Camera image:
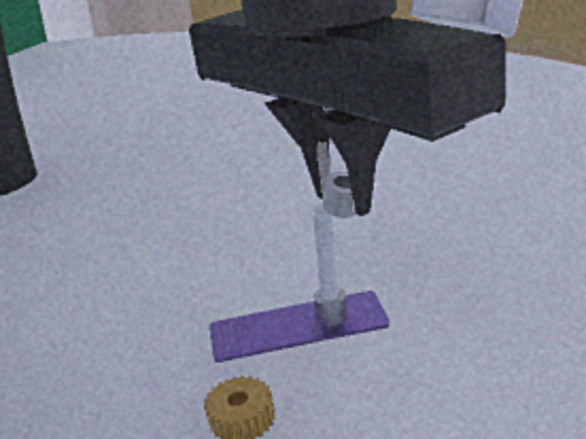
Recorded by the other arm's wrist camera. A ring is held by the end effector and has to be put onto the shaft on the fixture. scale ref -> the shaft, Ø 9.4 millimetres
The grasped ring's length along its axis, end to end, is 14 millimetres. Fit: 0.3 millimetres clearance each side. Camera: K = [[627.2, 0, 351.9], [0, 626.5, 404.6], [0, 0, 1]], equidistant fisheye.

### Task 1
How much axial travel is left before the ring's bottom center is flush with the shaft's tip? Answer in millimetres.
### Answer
4 mm
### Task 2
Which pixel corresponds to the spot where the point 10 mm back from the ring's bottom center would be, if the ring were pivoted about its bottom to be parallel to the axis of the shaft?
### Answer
(340, 187)
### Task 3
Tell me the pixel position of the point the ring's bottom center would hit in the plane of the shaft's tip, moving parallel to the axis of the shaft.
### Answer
(341, 215)
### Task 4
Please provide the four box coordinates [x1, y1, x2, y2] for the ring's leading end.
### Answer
[322, 196, 359, 218]
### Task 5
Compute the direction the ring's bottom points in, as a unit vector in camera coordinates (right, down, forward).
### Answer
[-0.12, 0.57, 0.81]
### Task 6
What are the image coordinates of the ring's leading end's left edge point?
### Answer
(322, 206)
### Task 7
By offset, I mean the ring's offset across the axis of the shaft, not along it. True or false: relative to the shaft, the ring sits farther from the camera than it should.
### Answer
False
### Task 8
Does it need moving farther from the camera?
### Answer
Yes.
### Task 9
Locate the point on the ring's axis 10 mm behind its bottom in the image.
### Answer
(343, 189)
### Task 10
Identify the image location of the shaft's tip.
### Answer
(322, 207)
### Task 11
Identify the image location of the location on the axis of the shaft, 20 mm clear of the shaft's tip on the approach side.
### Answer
(318, 168)
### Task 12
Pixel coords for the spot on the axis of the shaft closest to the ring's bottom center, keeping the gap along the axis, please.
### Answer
(321, 199)
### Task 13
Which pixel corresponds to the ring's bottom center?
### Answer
(341, 207)
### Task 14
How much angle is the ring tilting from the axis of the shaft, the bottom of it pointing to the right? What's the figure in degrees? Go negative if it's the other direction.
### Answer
-9.0
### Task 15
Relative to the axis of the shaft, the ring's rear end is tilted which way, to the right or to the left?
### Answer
right
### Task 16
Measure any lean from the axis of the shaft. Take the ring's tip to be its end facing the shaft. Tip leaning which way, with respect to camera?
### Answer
Away from the camera.
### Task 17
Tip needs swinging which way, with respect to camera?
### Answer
Toward the camera.
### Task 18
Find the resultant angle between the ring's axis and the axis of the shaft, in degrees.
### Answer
14.3°
